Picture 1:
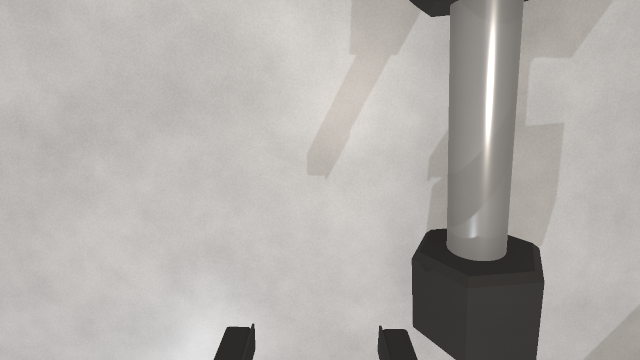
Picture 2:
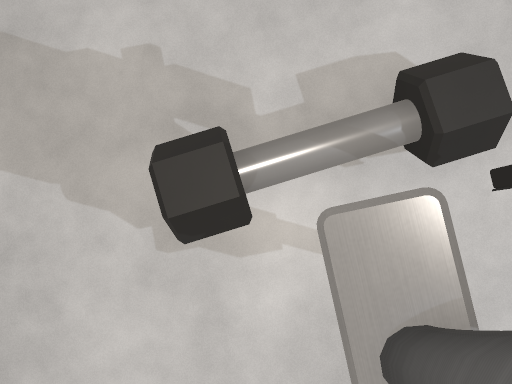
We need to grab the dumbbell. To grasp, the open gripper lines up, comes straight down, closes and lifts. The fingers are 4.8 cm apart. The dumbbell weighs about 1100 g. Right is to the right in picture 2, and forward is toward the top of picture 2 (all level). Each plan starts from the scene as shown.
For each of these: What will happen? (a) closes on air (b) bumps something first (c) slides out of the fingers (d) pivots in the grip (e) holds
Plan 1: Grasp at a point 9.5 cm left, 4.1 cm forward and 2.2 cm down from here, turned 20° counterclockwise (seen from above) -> c
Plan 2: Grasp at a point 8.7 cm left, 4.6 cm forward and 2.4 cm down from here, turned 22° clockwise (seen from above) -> c
